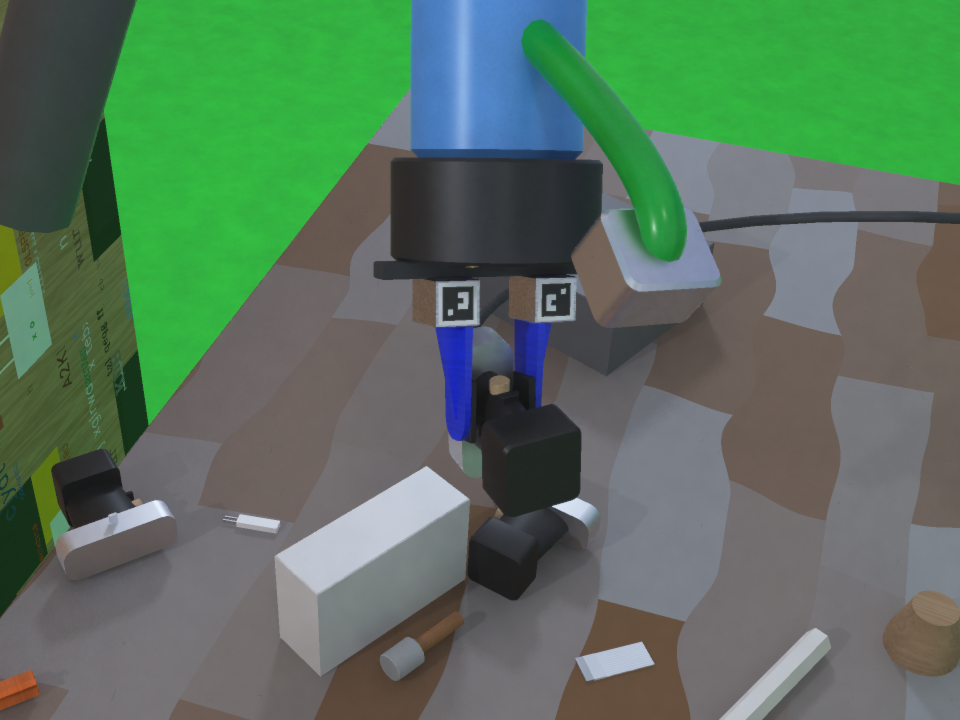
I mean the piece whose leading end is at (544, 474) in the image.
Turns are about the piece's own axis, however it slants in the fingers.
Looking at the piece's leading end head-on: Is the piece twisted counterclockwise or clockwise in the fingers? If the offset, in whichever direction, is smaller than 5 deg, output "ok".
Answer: counterclockwise
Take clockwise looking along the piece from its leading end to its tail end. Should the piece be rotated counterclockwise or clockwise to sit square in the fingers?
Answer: clockwise
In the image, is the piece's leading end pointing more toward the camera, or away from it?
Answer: toward
